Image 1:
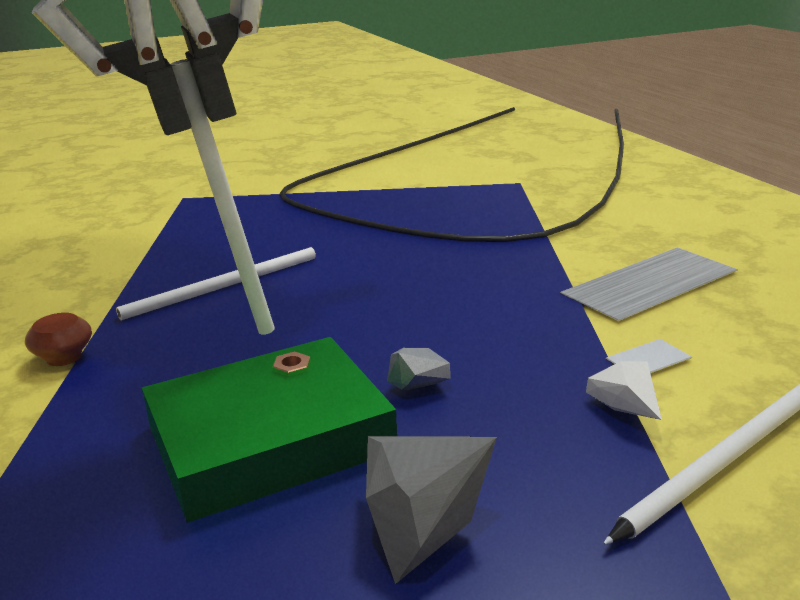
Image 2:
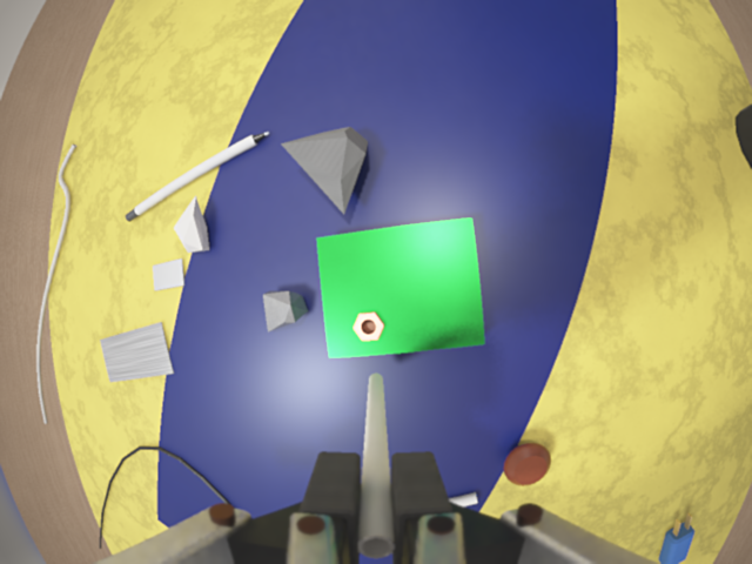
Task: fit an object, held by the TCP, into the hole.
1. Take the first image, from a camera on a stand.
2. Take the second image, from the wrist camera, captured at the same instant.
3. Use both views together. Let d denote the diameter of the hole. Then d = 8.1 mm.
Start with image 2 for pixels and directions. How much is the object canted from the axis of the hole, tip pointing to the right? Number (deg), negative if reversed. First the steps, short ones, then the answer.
Tip at (376, 379)
50 mm back along its center line: (376, 418)
If it were straight, that would be at (353, 417)
The difference has a component of 22.2 px to the right
At about 2.71 px/mm, that's 22.2 / 2.71 = 8.2 mm
Its rear end leans asin(8.2 / 50) = 9° that way, so its tip points to the left
So: -9
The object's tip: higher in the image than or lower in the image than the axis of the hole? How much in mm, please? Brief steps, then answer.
Tip at (376, 379), hole at (368, 326)
Gap along the axis ≈ 1.8 mm
Pushed straight in, it lands at (376, 378)
Its miss has a component of 51.6 px toward the bottom of the picture
Scale that way ≈ 1.93 px/mm
Offset = 51.6 / 1.93 = 26.7 mm
So: Lower, 26.7 mm
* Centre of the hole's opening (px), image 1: (291, 361)
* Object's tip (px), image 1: (266, 330)
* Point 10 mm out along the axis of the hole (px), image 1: (288, 339)
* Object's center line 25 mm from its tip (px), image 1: (250, 279)
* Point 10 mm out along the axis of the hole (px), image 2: (364, 329)
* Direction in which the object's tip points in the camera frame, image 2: [0.00, 0.00, 1.00]
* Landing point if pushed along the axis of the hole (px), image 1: (267, 333)
